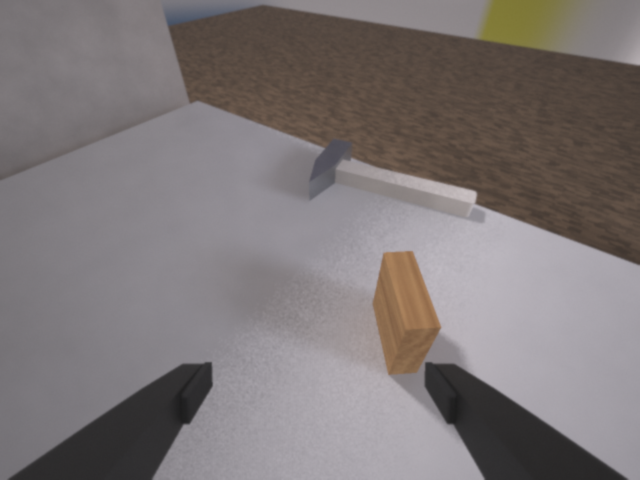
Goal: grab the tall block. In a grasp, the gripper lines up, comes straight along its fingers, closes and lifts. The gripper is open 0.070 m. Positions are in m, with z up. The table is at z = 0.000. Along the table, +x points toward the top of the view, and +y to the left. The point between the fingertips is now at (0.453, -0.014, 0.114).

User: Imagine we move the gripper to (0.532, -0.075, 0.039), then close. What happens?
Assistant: It's held firmly, and lifts cleanly.
